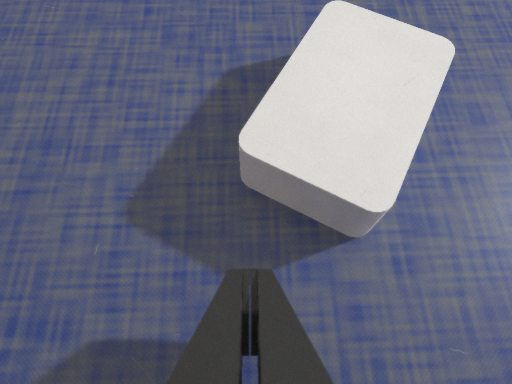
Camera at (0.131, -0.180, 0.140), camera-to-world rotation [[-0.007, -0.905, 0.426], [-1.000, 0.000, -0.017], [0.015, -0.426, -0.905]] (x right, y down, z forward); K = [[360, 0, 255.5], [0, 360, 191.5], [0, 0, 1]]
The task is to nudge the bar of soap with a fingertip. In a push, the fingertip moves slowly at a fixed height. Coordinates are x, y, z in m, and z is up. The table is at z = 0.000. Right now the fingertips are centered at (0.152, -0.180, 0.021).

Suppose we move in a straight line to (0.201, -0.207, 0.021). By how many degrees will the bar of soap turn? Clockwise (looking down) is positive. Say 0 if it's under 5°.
0
